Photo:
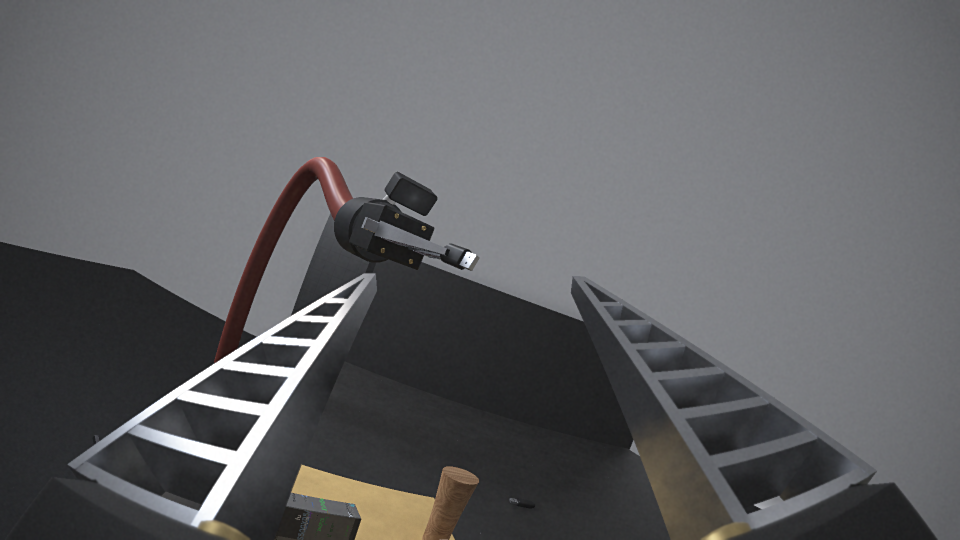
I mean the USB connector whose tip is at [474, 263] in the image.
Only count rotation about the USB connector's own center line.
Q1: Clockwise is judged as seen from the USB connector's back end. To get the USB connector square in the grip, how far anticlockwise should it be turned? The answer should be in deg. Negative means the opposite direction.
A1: -10.8

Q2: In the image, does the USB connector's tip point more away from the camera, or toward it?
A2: Toward

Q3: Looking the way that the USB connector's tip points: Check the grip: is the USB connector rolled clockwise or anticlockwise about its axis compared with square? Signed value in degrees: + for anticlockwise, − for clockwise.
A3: 10.8
